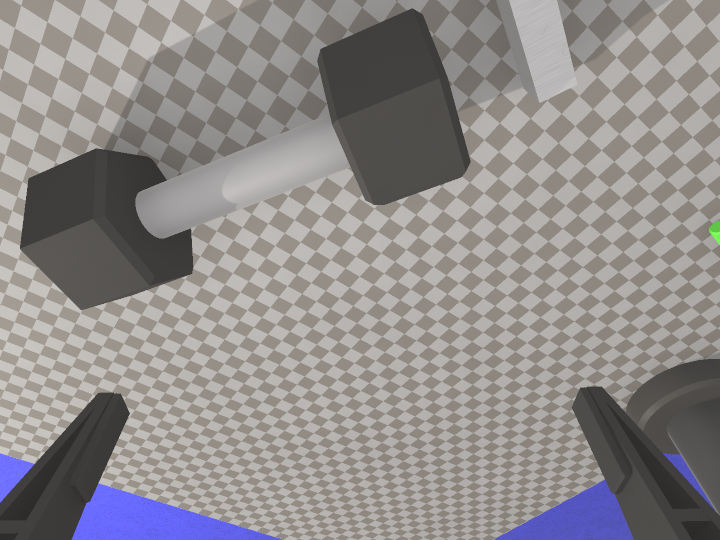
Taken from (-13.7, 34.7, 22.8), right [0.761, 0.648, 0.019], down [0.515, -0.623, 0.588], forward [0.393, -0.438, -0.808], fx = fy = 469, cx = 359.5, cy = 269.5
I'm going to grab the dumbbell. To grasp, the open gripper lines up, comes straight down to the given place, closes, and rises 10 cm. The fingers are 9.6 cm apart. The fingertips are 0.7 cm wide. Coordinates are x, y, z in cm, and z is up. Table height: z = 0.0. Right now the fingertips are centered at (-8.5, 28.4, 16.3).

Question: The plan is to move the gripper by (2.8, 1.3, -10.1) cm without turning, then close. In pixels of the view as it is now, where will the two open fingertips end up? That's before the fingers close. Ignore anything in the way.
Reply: (305, 208) and (545, 207)

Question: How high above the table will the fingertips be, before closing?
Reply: 6.3 cm

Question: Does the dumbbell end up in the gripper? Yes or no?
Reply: No

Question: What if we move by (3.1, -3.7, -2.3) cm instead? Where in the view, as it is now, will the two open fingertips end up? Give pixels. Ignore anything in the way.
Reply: (199, 439) and (504, 435)

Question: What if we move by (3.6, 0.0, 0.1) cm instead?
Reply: (267, 466) and (661, 459)

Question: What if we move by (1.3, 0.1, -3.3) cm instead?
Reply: (216, 322) and (558, 318)

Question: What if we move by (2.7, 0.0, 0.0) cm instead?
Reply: (236, 448) and (641, 442)

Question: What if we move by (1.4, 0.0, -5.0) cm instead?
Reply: (232, 290) and (539, 287)

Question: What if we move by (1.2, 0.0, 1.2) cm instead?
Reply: (158, 473) and (629, 466)

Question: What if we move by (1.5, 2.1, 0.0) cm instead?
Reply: (239, 380) and (701, 375)
